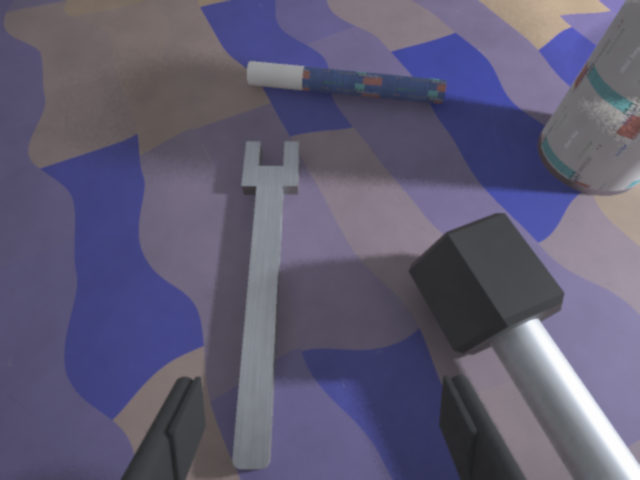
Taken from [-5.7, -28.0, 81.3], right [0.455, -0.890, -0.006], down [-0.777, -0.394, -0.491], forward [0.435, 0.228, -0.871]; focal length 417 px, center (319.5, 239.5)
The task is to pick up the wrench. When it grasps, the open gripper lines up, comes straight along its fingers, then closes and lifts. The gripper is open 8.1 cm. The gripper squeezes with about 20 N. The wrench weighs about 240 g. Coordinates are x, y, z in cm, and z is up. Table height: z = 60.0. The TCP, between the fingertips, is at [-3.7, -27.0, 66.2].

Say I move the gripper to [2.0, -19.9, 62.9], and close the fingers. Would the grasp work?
No.

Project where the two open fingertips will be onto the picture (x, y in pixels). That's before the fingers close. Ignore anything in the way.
[170, 239] and [328, 238]

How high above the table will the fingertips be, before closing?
2.9 cm
